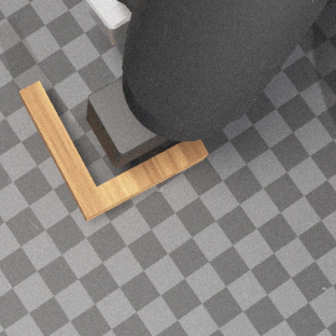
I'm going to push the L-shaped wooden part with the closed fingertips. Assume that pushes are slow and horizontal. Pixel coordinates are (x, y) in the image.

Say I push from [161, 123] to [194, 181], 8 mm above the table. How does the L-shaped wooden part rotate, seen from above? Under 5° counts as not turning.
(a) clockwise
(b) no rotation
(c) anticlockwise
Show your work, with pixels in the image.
In the image, it goes mostly down.
The center of mass is at [101, 161].
The push's line passes right of the center of mass.
Pushing down, right of the center of mass, turns it clockwise.
Answer: a
